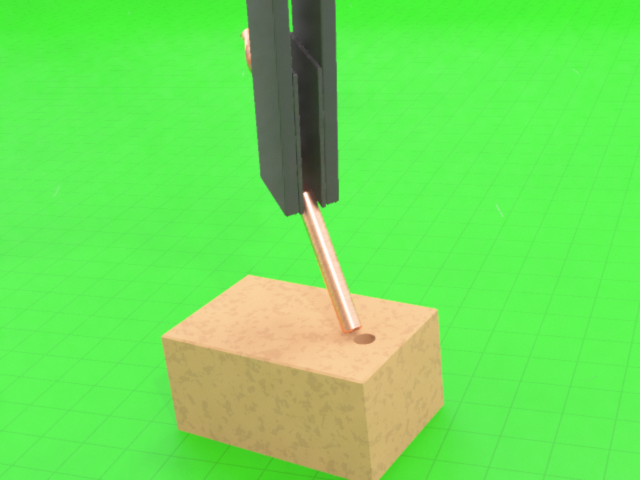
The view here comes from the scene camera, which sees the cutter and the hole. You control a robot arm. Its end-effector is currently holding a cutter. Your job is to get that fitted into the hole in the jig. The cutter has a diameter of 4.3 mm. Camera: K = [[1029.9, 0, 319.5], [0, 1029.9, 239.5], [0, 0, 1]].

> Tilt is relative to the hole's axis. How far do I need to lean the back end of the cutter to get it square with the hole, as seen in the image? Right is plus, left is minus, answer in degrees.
14.2°
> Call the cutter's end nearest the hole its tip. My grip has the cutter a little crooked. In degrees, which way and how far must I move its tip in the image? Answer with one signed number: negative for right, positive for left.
14.2°
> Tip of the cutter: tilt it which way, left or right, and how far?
14.2° to the left
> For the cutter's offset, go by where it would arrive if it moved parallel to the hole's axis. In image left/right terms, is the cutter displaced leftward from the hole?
Yes
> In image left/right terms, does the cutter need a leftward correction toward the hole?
No
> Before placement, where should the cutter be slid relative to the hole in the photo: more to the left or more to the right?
It should be slid more to the right.
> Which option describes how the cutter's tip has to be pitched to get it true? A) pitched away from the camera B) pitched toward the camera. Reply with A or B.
A
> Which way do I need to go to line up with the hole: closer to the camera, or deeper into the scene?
Closer to the camera.
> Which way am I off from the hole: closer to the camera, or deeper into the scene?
Deeper into the scene.
